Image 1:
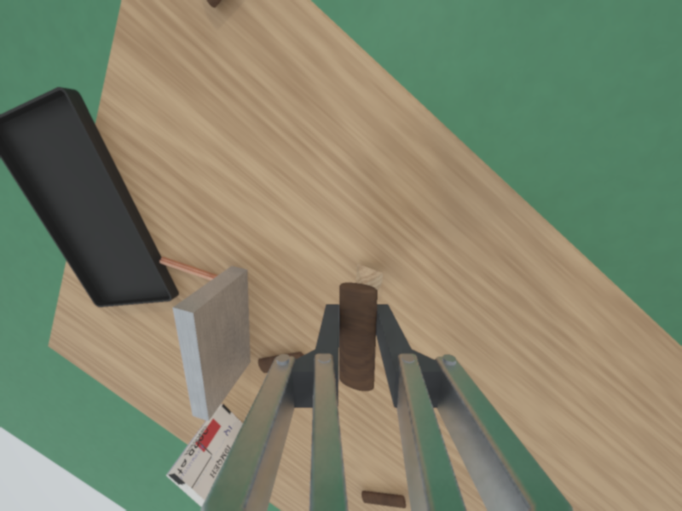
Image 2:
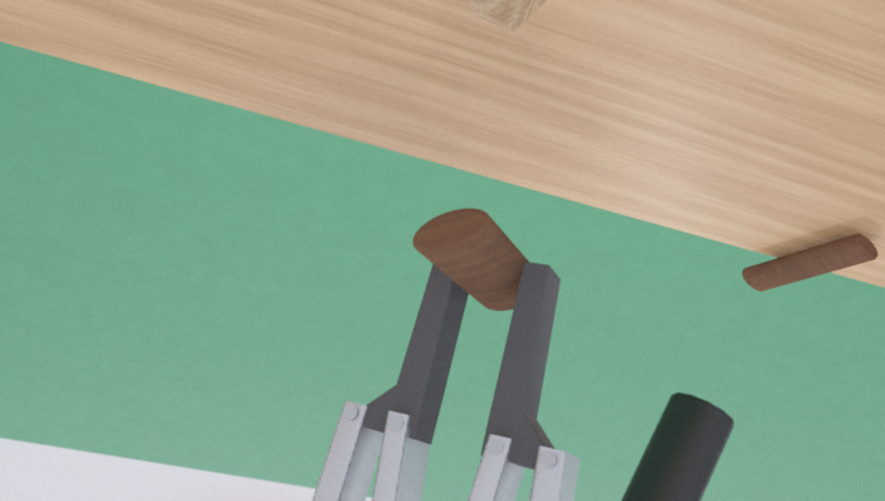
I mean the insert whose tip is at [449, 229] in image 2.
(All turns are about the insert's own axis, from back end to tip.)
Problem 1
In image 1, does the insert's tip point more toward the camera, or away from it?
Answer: away
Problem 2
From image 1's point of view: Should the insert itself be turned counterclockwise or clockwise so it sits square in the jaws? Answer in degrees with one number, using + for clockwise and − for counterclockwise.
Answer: -26
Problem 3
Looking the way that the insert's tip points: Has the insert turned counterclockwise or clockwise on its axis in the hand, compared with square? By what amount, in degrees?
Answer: clockwise, 26 degrees
